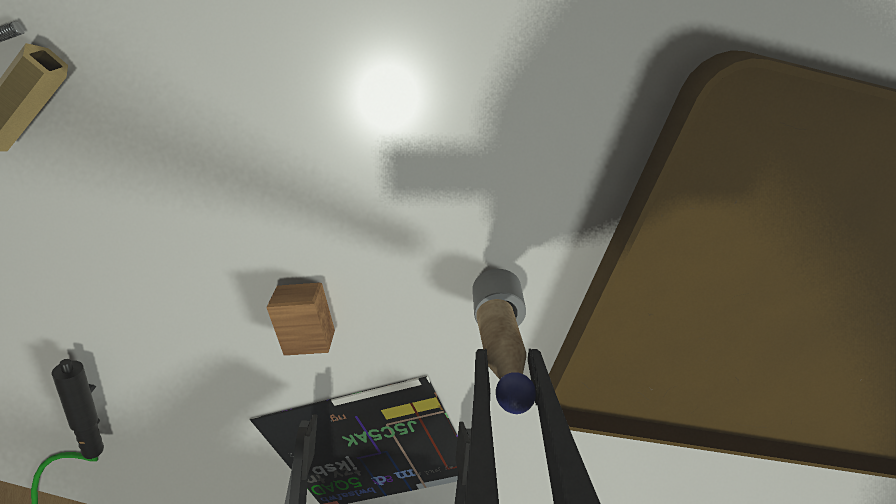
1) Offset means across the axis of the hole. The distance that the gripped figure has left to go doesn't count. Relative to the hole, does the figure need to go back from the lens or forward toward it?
Back from the lens, 10.5 mm.

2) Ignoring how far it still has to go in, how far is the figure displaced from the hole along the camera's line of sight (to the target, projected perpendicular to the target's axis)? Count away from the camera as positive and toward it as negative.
-10.5 mm

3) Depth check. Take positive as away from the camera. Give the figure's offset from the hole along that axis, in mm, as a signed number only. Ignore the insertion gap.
-10.5

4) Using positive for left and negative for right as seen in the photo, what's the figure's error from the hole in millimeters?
+2.1 mm

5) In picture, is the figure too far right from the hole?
No

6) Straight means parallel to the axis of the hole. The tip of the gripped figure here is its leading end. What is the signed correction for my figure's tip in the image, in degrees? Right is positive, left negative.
5°

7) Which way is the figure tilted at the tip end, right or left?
Left
